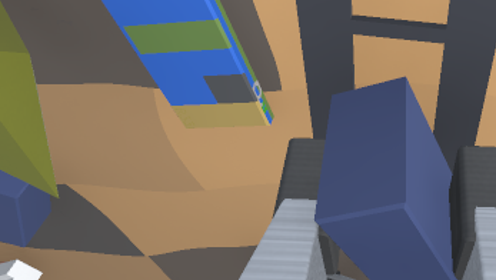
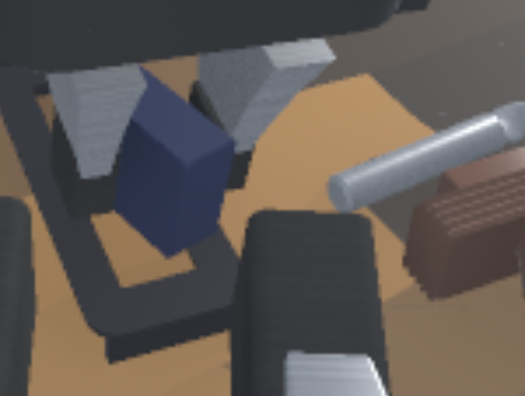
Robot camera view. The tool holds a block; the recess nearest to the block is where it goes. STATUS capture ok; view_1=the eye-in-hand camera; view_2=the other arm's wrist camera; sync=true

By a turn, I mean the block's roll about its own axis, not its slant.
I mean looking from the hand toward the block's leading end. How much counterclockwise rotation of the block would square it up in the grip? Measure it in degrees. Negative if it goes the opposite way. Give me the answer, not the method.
-22
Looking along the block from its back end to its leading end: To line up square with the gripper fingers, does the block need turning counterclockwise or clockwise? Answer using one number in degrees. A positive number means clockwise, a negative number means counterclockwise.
22
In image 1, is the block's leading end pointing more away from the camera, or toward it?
away
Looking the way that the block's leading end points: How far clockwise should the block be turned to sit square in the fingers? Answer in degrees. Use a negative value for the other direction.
22
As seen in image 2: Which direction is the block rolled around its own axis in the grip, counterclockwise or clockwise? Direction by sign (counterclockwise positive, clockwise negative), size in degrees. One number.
22
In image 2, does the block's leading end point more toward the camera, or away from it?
away
